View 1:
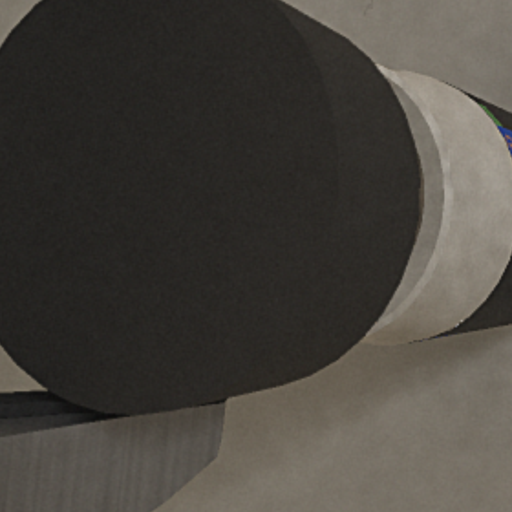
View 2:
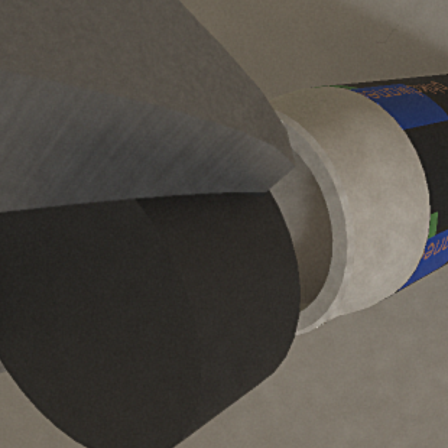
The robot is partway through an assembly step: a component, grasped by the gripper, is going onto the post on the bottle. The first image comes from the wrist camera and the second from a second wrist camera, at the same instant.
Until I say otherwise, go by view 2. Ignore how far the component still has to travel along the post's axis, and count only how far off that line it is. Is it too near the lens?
No
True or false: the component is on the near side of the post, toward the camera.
False
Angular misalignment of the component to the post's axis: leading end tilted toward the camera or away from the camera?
Away
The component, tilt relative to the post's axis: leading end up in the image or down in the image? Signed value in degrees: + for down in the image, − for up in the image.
-4.3
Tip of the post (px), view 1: (316, 198)
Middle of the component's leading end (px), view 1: (245, 198)
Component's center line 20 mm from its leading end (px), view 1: (142, 182)
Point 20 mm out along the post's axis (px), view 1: (230, 187)
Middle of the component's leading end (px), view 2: (179, 258)
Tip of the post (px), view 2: (254, 226)
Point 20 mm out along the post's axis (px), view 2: (170, 252)
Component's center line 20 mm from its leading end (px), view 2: (78, 302)
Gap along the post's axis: 18 mm
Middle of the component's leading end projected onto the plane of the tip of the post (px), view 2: (253, 233)
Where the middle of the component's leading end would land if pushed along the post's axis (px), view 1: (321, 206)
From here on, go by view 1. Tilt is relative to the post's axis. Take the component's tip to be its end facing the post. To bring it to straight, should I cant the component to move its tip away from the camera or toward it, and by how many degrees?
Tip toward the camera, 4.7°
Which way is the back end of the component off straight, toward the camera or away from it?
Toward the camera, by 4.7°.
